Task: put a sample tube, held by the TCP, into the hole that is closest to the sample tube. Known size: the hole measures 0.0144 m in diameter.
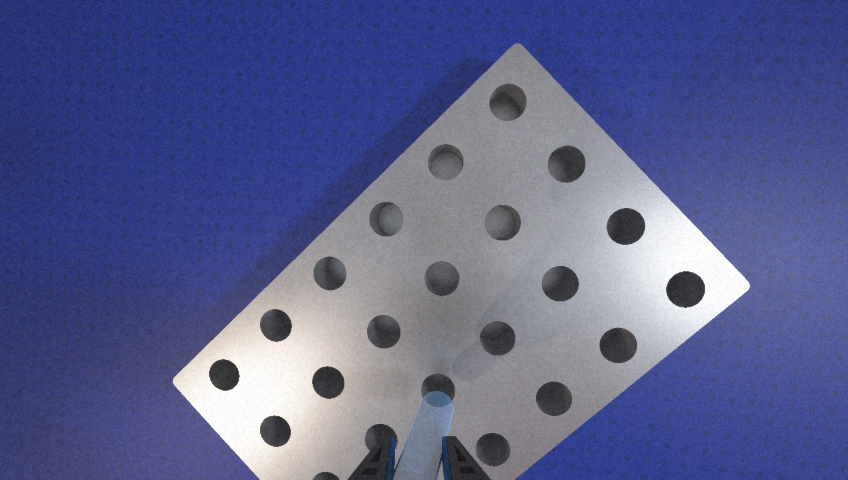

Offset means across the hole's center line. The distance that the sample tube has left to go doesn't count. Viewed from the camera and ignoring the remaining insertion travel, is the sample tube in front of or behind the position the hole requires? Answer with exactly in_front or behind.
in_front

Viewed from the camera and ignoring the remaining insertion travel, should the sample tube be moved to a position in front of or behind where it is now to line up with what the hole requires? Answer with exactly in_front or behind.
behind

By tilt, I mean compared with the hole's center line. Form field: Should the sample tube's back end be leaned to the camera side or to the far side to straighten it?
The back end should be leaned 5° to the camera side.

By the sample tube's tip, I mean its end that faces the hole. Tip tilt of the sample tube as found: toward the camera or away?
As found, the tip is tilted 5° toward the camera.

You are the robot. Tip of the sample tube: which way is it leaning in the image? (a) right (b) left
a
